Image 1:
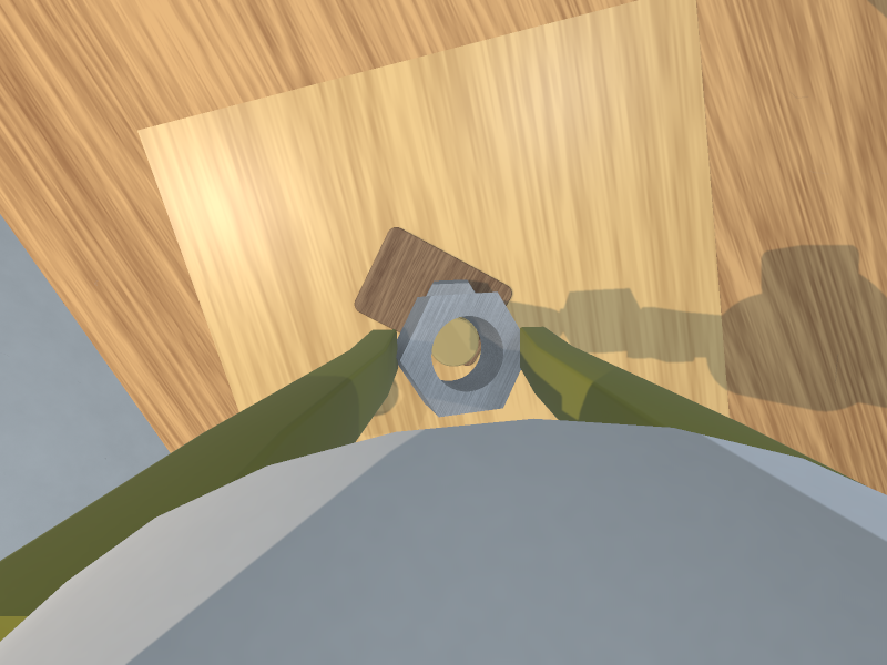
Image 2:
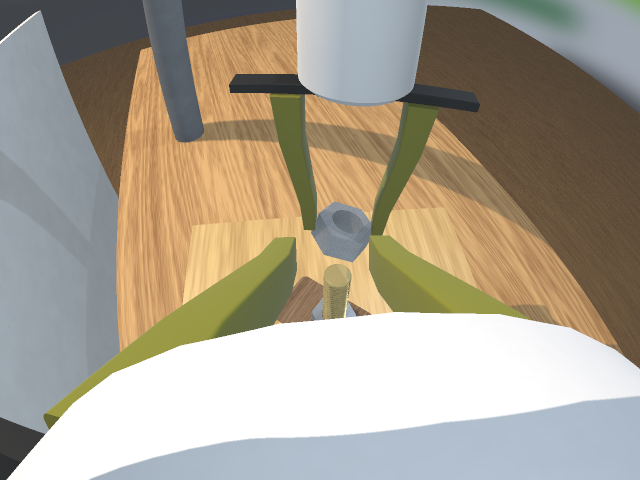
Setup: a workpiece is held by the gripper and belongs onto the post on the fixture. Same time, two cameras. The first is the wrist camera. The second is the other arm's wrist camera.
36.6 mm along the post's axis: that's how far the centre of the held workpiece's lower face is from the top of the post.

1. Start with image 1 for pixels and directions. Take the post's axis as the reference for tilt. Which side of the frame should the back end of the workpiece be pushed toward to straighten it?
Left
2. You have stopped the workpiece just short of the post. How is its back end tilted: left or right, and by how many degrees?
Right, 16°
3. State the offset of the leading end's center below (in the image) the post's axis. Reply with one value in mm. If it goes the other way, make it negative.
-7.5
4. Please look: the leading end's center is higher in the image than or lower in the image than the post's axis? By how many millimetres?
7.5 mm higher
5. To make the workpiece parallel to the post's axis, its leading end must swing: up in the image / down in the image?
Up
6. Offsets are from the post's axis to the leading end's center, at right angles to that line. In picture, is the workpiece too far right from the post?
No
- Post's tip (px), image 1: (453, 342)
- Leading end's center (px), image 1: (450, 347)
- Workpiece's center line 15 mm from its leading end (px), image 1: (463, 352)
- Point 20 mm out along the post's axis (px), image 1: (454, 354)
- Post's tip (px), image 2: (337, 275)
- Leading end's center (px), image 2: (338, 240)
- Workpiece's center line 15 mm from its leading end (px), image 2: (345, 226)
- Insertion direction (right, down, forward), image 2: [-0.01, 0.62, 0.79]
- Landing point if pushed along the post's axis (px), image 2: (336, 267)
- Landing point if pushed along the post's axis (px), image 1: (449, 326)
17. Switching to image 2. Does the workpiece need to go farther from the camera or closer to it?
Closer to the camera, by 7.5 mm.
